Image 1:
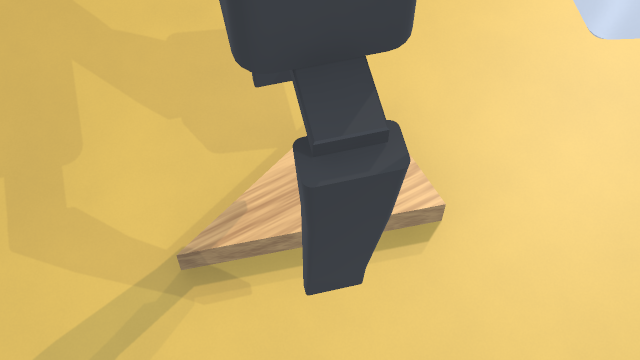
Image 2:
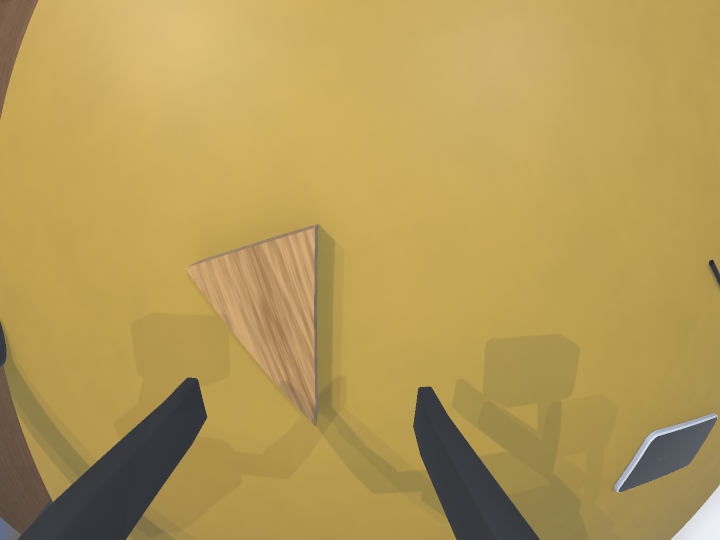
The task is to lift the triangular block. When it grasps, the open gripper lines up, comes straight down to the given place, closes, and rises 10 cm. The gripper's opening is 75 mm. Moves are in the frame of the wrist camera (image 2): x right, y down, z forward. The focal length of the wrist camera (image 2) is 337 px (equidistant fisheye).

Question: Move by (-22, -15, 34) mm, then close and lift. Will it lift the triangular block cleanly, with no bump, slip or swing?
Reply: No
